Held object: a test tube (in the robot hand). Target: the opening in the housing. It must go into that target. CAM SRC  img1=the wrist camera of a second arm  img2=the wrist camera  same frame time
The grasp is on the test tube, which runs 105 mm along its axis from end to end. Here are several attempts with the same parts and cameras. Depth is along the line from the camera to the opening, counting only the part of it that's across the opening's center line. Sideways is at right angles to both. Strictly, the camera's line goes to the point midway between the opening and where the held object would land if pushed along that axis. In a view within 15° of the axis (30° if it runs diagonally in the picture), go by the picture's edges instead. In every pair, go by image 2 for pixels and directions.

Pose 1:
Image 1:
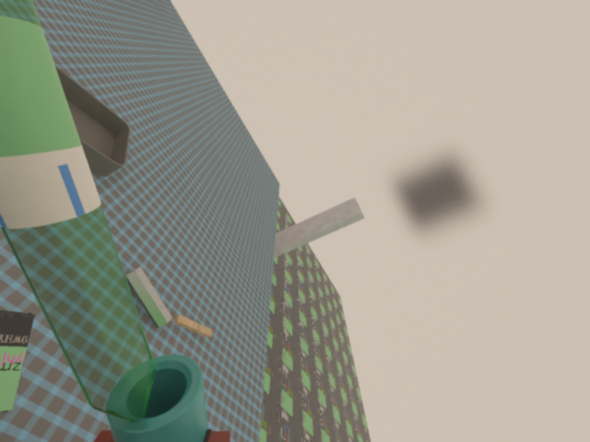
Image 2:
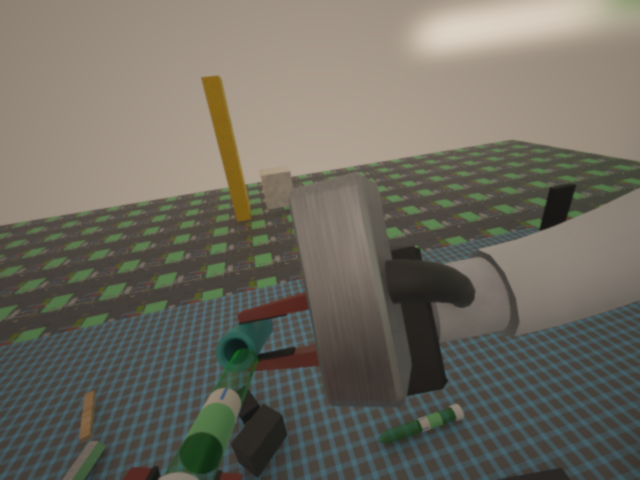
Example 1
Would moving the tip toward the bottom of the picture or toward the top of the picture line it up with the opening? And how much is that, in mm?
down, 0.5 mm
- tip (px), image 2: (249, 351)
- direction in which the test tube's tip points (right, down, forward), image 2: [-0.04, -0.03, 1.00]

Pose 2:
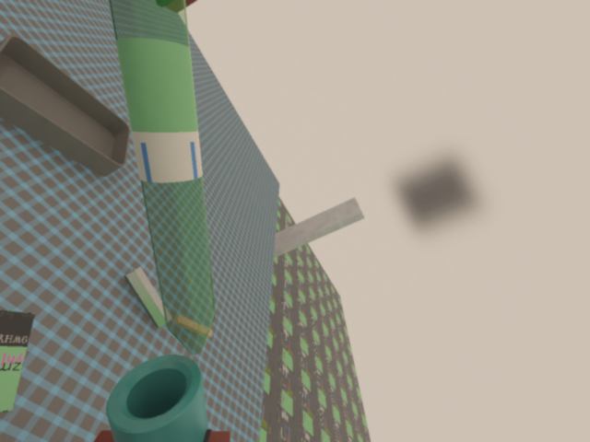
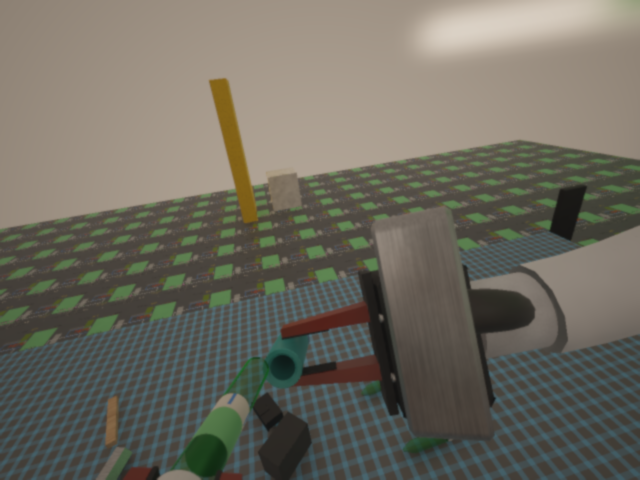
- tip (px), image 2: (261, 360)
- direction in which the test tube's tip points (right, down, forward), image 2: [0.03, 0.02, 1.00]

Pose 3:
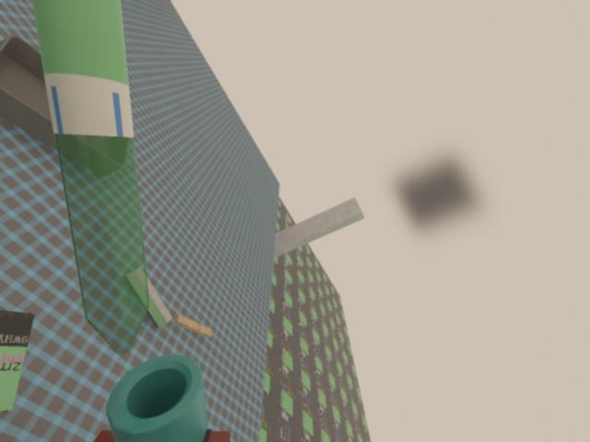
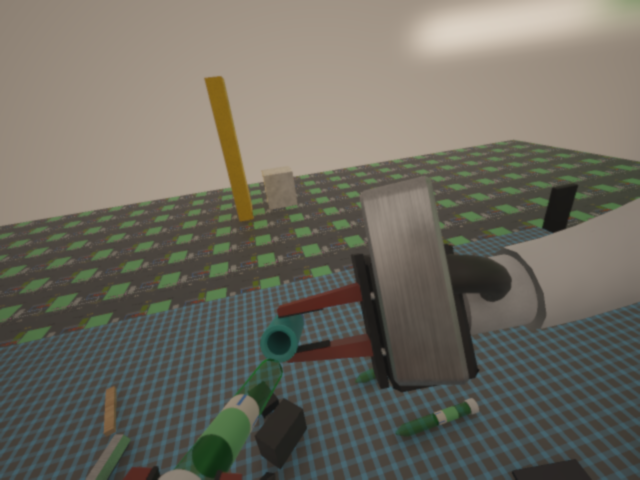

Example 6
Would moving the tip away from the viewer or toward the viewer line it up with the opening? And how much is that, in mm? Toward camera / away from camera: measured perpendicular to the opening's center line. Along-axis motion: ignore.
toward, 6.1 mm
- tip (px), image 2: (276, 363)
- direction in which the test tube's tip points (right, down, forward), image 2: [0.11, 0.03, 0.99]

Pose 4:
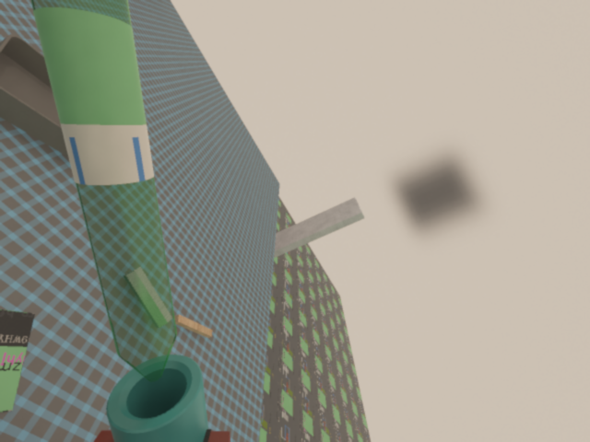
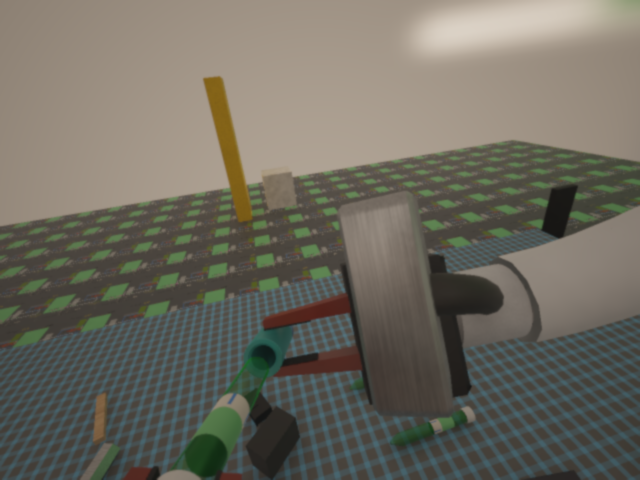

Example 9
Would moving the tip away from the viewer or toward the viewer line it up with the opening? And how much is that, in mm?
0.0 mm
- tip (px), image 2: (261, 360)
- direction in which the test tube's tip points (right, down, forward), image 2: [0.03, 0.02, 1.00]
